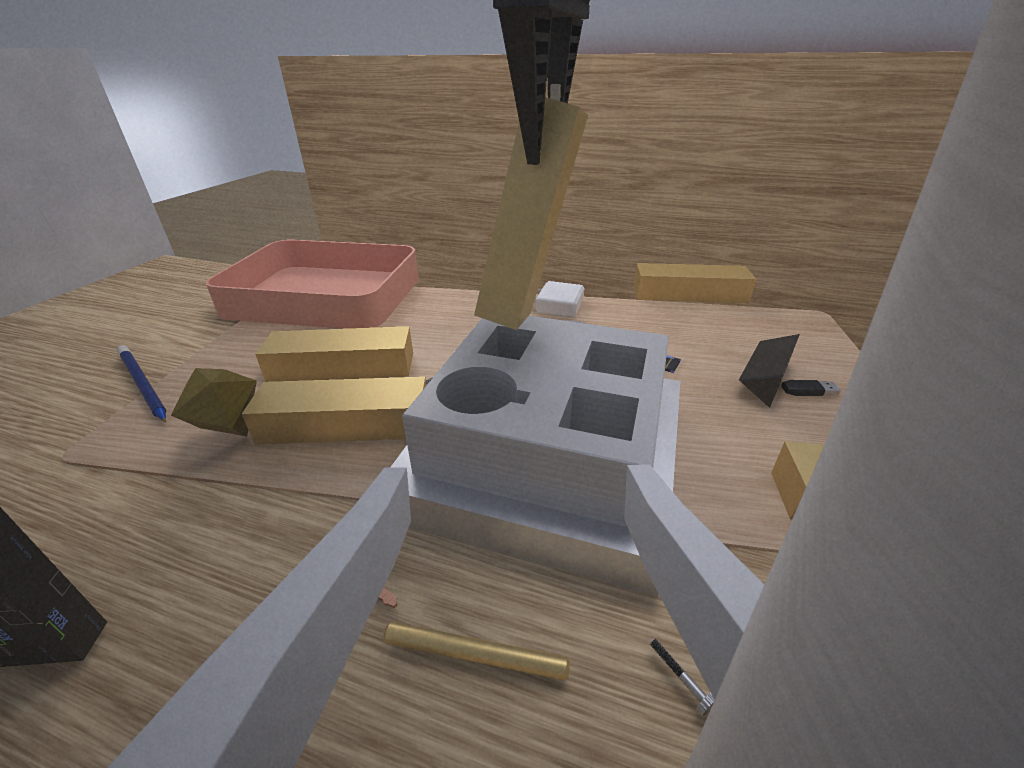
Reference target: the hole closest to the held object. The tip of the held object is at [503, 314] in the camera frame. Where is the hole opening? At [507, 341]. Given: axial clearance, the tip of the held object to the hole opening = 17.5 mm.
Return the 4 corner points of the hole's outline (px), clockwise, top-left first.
[497, 325], [536, 331], [519, 360], [477, 353]
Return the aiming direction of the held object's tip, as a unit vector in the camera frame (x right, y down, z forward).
[-0.25, 0.86, 0.45]
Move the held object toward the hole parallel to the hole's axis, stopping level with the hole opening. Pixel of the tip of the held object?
[504, 339]
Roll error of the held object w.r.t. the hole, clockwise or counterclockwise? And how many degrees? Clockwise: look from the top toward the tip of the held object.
Counterclockwise, 1.9 deg
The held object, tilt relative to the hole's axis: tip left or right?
Left
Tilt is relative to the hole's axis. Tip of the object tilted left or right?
Left
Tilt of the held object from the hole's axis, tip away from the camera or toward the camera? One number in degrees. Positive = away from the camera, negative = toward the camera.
-7.0
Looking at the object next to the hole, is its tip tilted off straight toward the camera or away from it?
Its tip is tilted off toward the camera.
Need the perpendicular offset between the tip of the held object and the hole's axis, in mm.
3.5 mm
